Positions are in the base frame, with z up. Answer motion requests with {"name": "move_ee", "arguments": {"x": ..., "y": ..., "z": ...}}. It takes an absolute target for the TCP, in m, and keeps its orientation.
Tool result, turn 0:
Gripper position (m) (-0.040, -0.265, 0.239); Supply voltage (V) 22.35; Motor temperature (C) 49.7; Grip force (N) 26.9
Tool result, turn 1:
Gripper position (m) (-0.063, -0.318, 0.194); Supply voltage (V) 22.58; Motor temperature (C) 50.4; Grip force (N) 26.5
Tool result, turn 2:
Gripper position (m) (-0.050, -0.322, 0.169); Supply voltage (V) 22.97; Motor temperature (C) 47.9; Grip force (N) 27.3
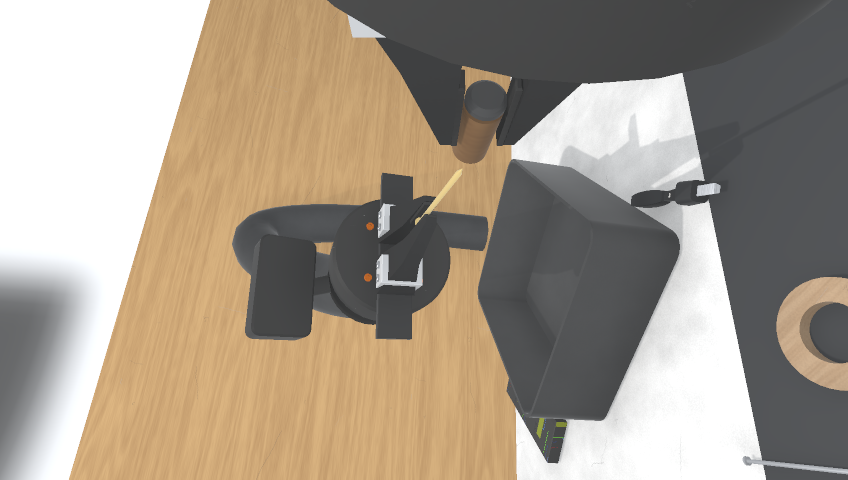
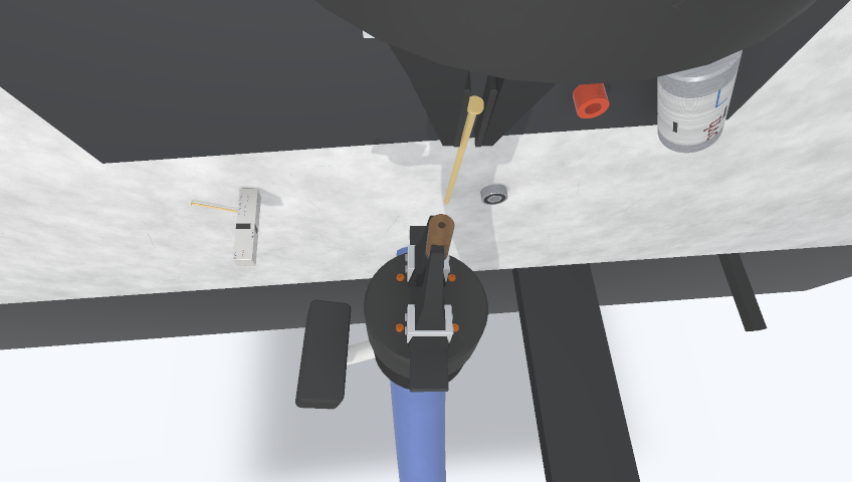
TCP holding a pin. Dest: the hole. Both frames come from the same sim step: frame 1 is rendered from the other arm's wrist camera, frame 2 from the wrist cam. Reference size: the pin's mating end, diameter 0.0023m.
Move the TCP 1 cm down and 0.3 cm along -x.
{"name": "move_ee", "arguments": {"x": -0.053, "y": -0.322, "z": 0.159}}
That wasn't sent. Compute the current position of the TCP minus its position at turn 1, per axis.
(0.013, -0.004, -0.025)
